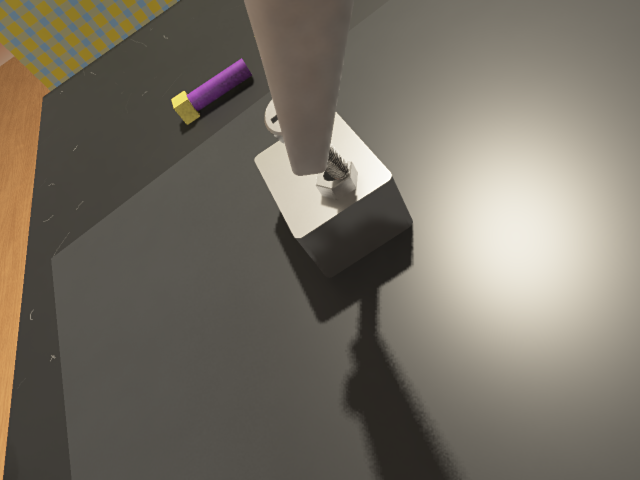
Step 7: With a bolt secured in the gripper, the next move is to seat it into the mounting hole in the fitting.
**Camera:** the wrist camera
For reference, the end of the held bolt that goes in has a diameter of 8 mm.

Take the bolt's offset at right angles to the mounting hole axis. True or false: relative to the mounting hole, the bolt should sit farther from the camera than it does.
True
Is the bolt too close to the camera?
Yes.
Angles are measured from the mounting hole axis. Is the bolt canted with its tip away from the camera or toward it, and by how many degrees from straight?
Tip away from the camera, 19°
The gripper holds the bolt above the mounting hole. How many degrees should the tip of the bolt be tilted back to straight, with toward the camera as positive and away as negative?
+19°
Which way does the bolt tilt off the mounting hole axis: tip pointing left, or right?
right
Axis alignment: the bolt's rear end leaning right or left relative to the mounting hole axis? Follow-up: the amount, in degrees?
left, 7°
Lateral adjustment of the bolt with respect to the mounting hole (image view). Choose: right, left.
Left
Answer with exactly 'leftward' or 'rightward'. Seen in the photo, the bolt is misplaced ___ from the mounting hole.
rightward
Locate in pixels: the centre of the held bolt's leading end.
[340, 170]
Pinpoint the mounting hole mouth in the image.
[333, 172]
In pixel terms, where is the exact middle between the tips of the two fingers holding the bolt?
[304, 135]
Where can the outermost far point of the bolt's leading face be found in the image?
[335, 162]
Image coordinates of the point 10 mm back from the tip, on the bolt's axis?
[329, 159]
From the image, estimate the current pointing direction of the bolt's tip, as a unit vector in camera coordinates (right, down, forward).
[0.40, 0.26, 0.88]
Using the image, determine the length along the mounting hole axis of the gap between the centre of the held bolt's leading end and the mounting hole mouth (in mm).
2.5 mm
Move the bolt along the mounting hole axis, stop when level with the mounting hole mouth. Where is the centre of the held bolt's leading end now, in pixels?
[342, 174]
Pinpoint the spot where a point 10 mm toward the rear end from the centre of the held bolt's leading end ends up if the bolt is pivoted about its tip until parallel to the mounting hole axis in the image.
[329, 151]
